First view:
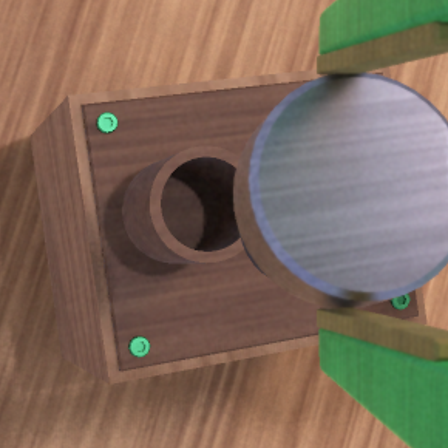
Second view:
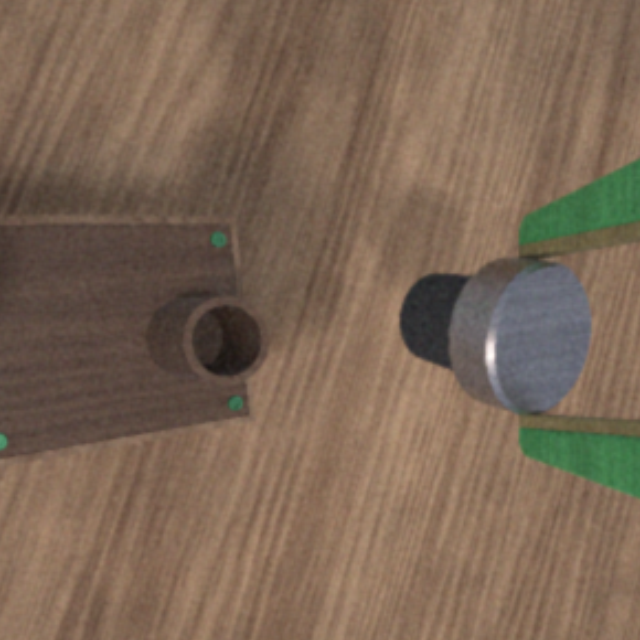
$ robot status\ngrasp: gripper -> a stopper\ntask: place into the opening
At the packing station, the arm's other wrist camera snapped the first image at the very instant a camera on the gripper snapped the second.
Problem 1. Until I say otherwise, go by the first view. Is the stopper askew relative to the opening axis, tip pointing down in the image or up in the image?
Down
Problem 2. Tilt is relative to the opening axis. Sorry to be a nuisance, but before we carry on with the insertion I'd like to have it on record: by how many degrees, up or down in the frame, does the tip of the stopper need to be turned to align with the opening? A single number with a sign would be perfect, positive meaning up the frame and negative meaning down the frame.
+7.5°
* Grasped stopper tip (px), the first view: x=300, y=225
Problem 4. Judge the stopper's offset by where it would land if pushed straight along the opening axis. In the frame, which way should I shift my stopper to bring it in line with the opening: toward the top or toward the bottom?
top
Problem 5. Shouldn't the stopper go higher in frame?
Yes
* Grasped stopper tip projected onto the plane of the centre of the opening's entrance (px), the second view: x=256, y=316
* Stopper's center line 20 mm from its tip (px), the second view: x=500, y=331
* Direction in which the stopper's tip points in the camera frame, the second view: [-0.68, -0.19, 0.71]
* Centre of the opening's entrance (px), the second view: x=227, y=340
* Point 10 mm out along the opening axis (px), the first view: x=218, y=201
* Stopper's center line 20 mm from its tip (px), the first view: x=338, y=200
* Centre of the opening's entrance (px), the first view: x=207, y=204
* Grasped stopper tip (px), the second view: x=434, y=317
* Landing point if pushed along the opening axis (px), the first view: x=169, y=239
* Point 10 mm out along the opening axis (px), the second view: x=241, y=341
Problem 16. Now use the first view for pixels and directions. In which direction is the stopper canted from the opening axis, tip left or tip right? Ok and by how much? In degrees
4.2° right
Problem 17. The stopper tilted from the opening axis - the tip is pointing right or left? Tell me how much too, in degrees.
4.2° right
